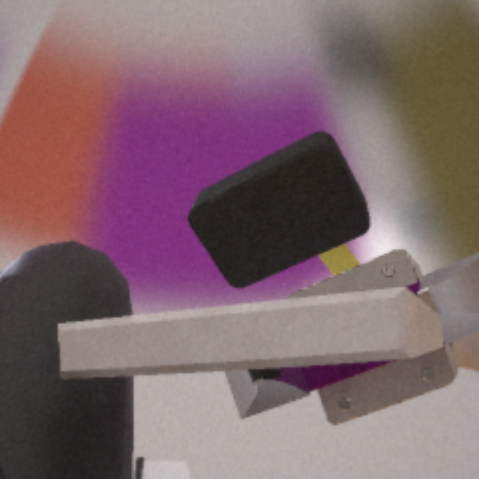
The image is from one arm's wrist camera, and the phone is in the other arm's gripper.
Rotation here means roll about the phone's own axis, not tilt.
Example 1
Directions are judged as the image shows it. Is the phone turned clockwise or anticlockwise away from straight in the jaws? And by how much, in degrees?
clockwise, 16°

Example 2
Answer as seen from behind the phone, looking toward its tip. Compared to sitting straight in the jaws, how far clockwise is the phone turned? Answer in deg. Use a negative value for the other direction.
-16

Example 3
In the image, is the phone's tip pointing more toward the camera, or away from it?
toward

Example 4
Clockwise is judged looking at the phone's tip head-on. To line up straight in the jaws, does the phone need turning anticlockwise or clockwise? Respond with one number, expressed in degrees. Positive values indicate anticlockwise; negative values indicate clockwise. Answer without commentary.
16

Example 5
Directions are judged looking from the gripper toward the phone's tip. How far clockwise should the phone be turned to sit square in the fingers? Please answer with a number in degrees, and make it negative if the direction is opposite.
16
